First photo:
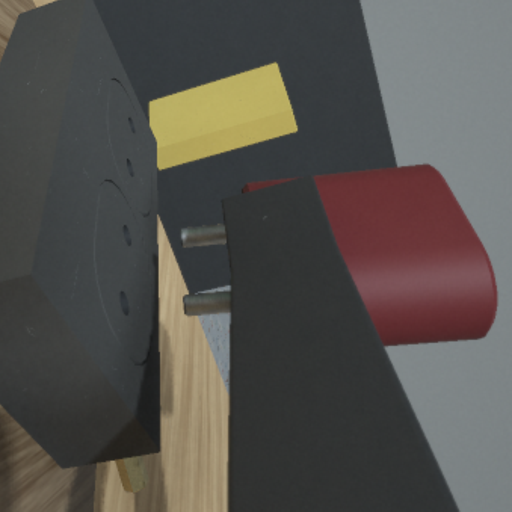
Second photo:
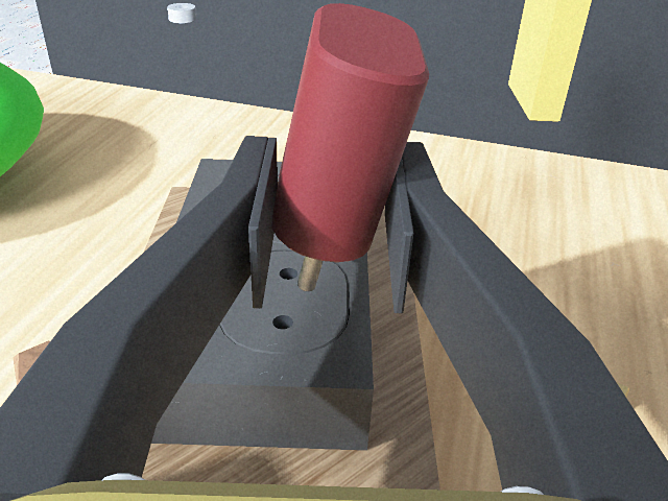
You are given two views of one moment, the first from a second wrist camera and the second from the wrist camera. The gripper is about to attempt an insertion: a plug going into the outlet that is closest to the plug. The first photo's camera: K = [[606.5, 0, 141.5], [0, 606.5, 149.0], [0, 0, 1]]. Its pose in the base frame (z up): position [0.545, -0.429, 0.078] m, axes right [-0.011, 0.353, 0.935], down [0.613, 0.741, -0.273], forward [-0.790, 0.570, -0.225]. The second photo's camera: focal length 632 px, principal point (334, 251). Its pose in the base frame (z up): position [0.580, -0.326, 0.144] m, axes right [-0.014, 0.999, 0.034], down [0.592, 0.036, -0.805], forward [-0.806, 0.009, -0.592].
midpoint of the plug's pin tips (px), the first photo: (182, 269)
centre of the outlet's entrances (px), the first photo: (125, 267)
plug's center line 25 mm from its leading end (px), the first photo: (298, 259)
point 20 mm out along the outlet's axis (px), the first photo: (215, 245)
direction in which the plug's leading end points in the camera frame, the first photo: [-0.99, 0.11, 0.10]
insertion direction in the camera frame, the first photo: [-0.94, 0.27, 0.22]
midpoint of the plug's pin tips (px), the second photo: (307, 262)
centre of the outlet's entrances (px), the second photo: (285, 296)
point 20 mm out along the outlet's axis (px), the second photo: (284, 232)
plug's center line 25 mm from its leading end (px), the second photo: (331, 175)
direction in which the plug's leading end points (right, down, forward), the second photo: [-0.24, 0.78, 0.58]
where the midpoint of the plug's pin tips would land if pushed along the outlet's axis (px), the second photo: (307, 296)
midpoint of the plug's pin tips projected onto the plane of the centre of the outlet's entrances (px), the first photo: (135, 281)

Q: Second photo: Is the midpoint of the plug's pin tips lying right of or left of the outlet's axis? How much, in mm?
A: 5.5 mm right

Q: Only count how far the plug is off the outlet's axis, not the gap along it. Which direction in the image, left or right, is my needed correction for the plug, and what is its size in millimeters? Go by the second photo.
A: Left, 5.5 mm

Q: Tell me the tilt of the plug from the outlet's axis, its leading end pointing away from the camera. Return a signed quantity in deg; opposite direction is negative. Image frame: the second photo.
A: 1

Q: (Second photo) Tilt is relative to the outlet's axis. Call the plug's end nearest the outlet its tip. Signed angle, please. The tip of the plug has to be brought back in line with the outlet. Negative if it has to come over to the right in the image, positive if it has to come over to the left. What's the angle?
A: -12°

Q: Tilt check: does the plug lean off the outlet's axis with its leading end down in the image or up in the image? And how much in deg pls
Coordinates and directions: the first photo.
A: 8° up

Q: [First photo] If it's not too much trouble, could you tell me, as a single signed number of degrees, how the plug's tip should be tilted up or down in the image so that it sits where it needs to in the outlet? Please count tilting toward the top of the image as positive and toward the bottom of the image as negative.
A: -8°
